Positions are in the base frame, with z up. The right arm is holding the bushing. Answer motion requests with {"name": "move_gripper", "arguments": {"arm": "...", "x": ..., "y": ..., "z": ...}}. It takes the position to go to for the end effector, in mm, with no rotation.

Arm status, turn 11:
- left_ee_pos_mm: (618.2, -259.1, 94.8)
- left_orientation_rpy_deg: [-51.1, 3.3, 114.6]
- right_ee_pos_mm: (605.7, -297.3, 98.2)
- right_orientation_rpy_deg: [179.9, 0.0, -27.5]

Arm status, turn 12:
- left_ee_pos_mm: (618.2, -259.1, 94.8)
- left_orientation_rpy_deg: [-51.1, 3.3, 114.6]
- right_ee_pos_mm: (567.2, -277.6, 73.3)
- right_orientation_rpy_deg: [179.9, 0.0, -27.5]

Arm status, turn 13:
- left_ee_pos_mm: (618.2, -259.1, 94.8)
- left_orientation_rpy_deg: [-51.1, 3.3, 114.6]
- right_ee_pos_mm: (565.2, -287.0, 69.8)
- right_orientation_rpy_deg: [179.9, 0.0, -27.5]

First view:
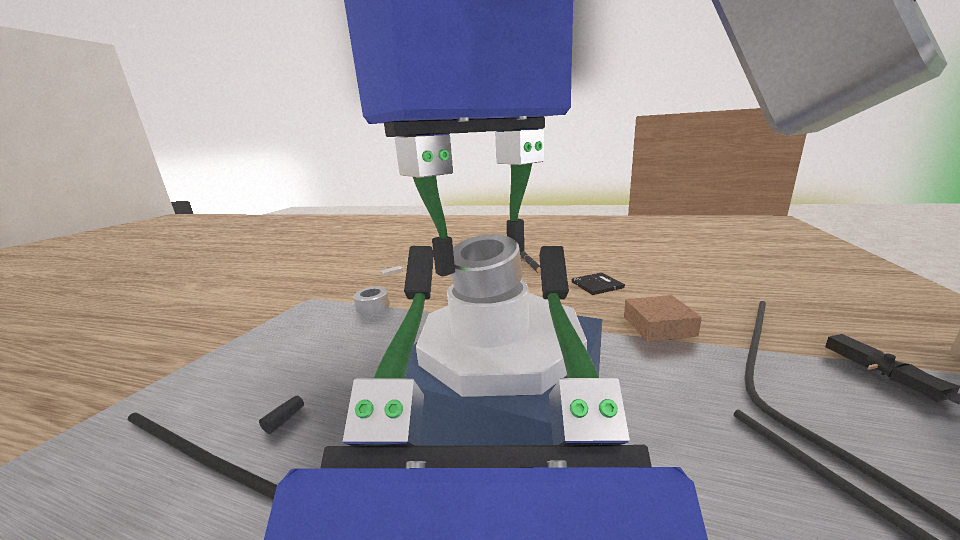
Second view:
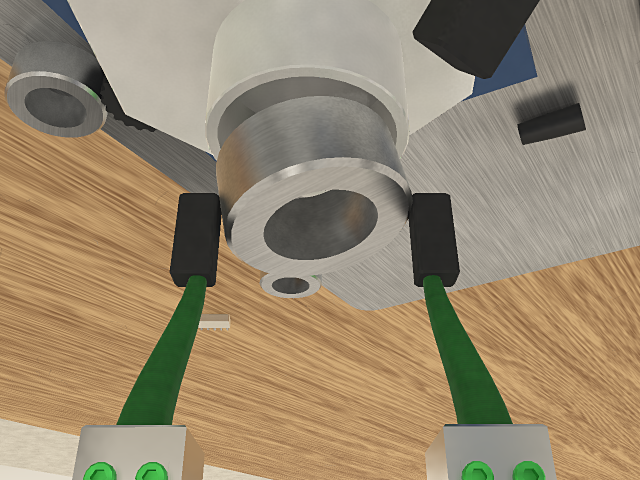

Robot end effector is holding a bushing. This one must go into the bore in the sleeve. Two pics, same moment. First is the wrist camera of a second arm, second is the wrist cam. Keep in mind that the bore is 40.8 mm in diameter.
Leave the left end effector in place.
{"name": "move_gripper", "arguments": {"arm": "left", "x": 618.2, "y": -259.1, "z": 94.8}}
